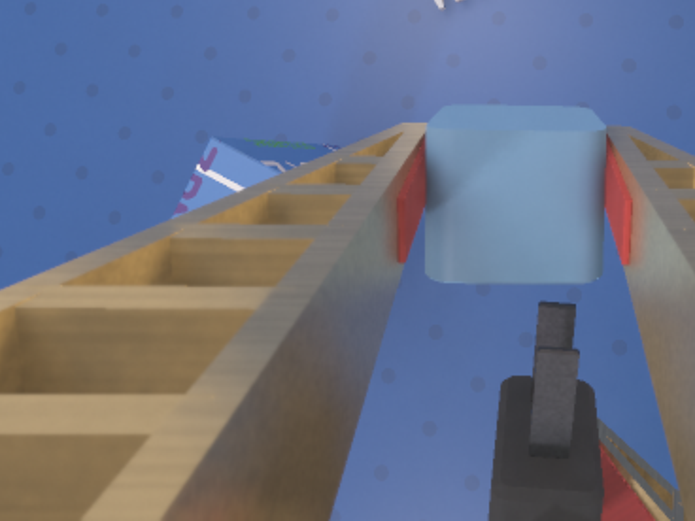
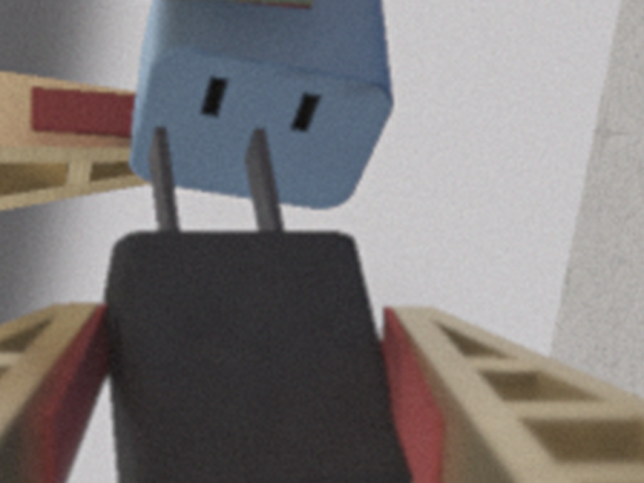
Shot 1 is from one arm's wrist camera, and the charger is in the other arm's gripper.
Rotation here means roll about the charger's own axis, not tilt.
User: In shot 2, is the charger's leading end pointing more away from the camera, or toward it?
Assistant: Away
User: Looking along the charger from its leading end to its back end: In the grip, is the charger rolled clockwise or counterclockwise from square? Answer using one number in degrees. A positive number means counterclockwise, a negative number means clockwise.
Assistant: 11
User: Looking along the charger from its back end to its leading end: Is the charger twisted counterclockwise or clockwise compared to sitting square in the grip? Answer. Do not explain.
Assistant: Clockwise
